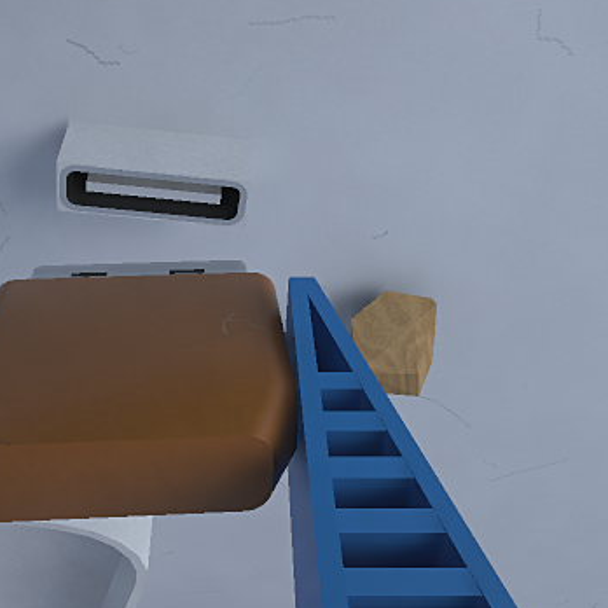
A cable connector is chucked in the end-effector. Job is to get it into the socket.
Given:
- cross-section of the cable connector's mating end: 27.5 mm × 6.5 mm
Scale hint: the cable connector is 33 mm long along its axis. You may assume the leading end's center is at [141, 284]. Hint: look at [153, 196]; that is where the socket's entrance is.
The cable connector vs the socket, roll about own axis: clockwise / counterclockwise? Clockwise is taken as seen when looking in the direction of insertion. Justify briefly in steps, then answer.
Across its leading end, its midline runs from [34, 287] to [247, 281]
Matched to the socket, that would run from [33, 275] to [246, 293]
So it's rolled about 7° counterclockwise
=> Counterclockwise

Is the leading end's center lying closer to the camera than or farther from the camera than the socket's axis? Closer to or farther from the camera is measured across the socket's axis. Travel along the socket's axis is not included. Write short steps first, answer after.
Leading end at [141, 284], socket at [153, 196]
Gap along the axis ≈ 25.2 mm
Pushed straight in, it lands at [157, 168]
Its miss has a component of 28.2 px closer to the camera
Scale that way ≈ 4.89 px/mm
Offset = 28.2 / 4.89 = 5.8 mm
=> Closer

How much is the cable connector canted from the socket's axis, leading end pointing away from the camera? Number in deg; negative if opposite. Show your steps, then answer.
If it were straight, the cable connector would be seen about 46° from end-on
It's seen about 30° from end-on
Its tail end leans 46 - 30 = 16° closer to the camera, so its leading end points farther from the camera
=> +16

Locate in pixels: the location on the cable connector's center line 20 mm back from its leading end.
[127, 381]

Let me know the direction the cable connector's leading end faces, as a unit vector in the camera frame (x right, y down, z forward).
[-0.05, -0.33, 0.94]

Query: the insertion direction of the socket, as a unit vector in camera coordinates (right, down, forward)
[0.00, -0.58, 0.81]

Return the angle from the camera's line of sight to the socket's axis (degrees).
39
